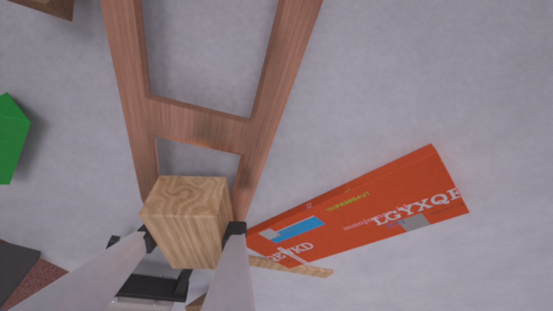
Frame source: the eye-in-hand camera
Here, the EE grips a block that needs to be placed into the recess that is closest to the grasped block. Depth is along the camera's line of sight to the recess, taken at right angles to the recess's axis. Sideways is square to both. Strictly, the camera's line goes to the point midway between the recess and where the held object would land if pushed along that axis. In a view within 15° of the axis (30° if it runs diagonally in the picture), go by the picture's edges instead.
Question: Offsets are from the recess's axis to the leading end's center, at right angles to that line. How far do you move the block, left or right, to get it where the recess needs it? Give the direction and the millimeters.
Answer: 8.1 mm left
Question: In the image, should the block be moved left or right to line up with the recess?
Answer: Left
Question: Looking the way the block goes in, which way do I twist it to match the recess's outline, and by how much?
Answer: Clockwise, 15°
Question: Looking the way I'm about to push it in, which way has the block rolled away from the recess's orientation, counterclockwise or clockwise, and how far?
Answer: Counterclockwise, 15°.
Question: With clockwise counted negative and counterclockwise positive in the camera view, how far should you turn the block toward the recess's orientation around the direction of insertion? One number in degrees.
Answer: -15°
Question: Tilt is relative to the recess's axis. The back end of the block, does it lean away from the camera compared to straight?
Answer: No
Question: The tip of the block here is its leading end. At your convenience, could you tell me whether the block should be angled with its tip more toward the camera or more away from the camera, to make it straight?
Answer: Toward
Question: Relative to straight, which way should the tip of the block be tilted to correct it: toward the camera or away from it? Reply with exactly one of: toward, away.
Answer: toward
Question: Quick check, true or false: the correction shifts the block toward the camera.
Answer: True
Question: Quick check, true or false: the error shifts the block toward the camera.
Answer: False
